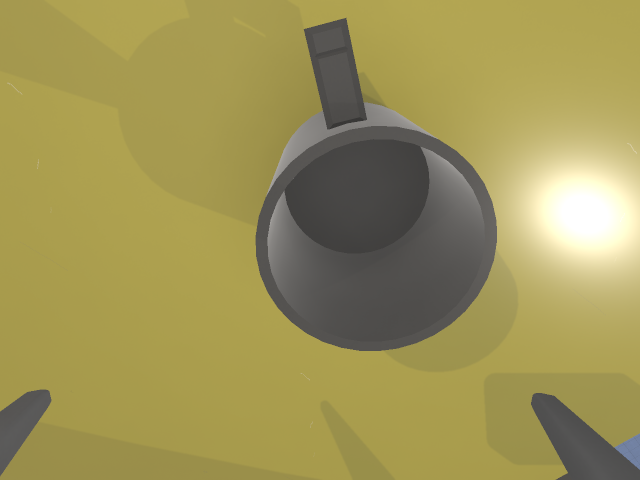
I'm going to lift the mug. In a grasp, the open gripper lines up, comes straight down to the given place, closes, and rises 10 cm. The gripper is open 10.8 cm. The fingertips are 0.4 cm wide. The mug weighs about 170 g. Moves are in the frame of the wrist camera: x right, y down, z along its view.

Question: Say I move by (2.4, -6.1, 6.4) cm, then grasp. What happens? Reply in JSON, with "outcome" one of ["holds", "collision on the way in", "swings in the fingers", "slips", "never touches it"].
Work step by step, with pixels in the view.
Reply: Open fingertips: (220, 166) and (519, 170)
Their height above the table: 3.7 cm
Way in: clear.
The fingers overlap it by 4.0 cm from their tips.
Width at the pads: 6.5 cm
Once gripped, the pads press on it about 20° from head-on.
Weight: about 170 g
Center of mass: (359, 190), 0.9 cm horizontally from the middle of where it's gripped
The pads can hold that.
Answer: {"outcome": "holds"}
